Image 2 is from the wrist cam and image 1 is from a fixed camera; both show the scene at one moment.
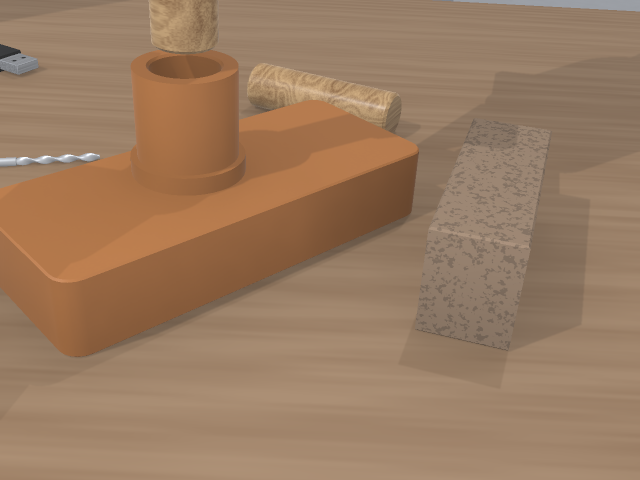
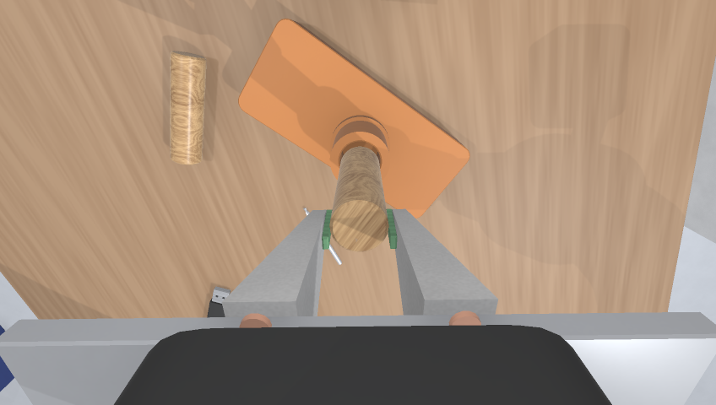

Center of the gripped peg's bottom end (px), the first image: [185, 44]
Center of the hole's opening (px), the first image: [185, 65]
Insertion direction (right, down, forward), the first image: [-0.05, 0.85, 0.52]
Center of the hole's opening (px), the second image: [360, 161]
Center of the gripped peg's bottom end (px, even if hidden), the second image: [359, 164]
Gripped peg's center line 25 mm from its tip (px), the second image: [359, 183]
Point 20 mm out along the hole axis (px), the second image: [359, 175]
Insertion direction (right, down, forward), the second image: [0.00, -0.42, 0.91]
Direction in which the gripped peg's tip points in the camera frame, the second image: [0.00, -0.42, 0.91]
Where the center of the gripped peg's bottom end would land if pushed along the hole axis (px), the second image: [360, 161]
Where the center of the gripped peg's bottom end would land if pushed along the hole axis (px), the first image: [186, 65]

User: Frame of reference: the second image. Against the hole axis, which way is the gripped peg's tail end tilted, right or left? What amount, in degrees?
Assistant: 0.0 degrees

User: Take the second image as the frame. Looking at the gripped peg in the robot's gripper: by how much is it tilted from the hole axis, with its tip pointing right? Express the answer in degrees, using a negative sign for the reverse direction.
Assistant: 0.0
